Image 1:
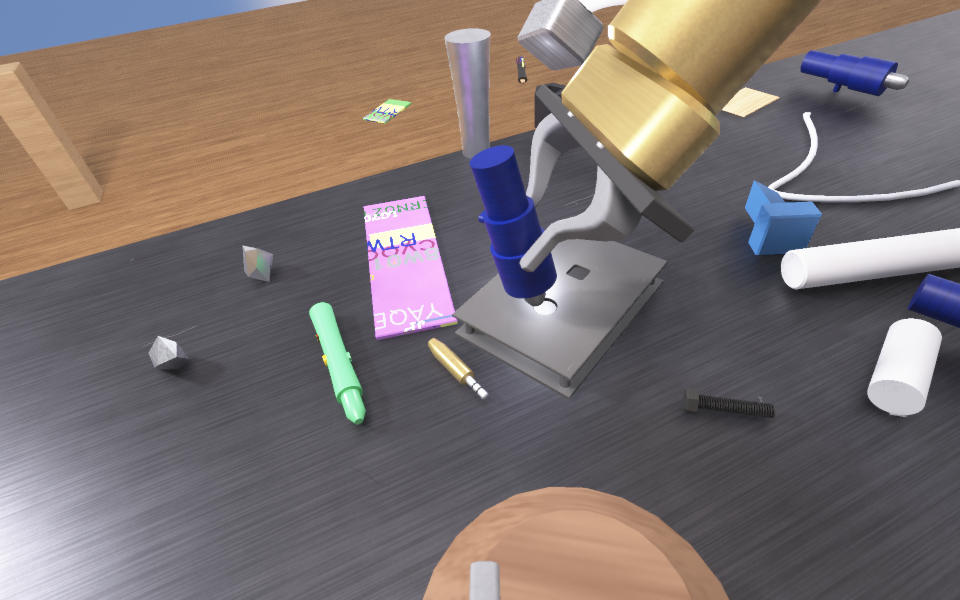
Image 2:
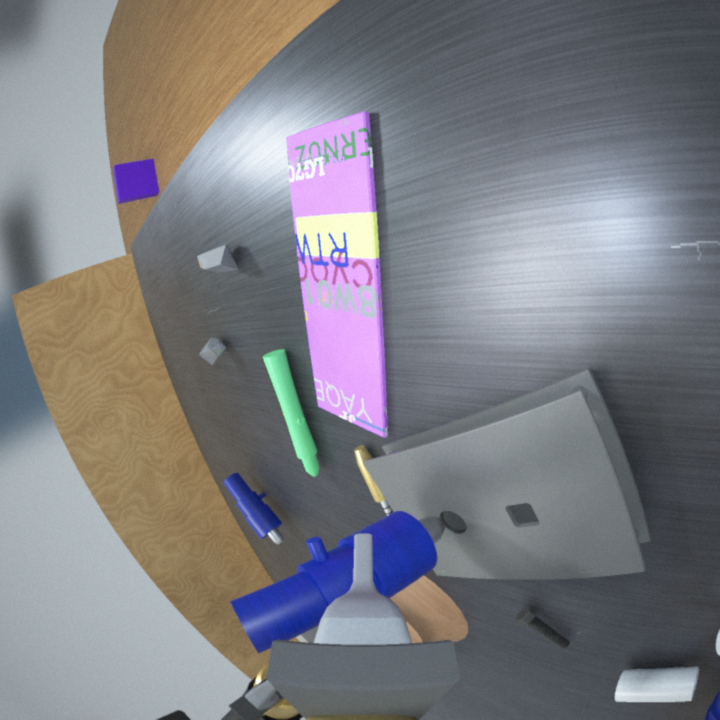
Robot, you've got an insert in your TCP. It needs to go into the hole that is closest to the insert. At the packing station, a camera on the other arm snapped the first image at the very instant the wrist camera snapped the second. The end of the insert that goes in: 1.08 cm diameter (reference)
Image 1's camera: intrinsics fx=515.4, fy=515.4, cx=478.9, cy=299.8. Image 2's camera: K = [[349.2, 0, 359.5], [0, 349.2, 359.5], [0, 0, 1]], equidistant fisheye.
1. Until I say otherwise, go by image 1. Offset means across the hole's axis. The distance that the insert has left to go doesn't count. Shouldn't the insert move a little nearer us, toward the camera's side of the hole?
No
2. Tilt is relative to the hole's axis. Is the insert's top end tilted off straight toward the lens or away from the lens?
Away from the lens, 2 degrees.
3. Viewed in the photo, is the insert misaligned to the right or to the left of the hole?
Left
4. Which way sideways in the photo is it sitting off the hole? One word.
left
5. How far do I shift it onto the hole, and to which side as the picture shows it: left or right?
4 mm to the right
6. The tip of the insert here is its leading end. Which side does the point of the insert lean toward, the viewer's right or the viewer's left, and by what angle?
The viewer's right, 14°
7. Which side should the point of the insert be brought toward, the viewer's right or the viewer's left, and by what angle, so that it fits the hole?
The viewer's left, 14°
